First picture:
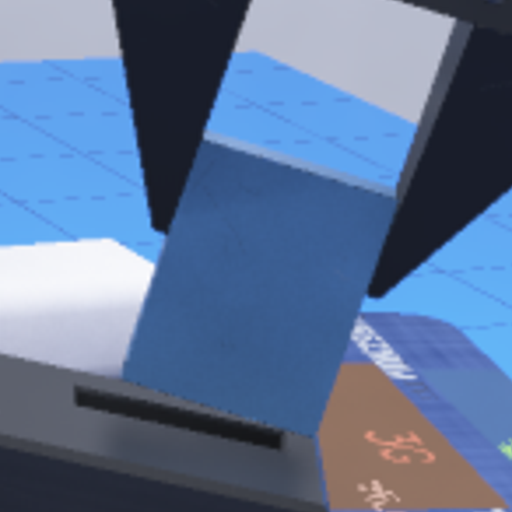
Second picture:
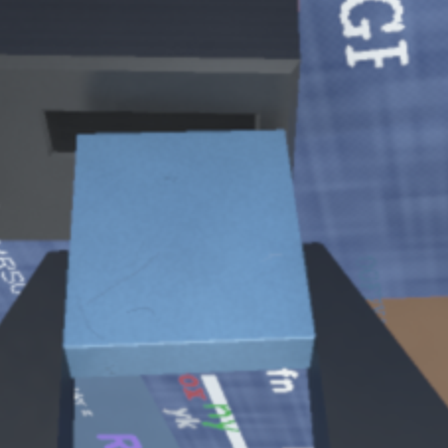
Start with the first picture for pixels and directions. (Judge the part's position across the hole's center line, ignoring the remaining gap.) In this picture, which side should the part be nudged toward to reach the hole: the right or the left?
It should be nudged toward the left.

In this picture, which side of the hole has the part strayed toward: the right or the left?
It has strayed toward the right.

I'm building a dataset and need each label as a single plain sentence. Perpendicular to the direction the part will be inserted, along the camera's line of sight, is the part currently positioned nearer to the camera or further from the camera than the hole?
It is positioned further from the camera.

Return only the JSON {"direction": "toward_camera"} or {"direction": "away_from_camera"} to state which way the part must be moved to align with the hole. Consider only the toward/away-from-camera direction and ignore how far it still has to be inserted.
{"direction": "toward_camera"}

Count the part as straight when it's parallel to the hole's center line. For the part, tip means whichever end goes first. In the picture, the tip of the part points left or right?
left

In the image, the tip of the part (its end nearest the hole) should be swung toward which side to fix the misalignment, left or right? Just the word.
right

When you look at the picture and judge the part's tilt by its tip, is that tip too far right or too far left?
The tip is too far left.
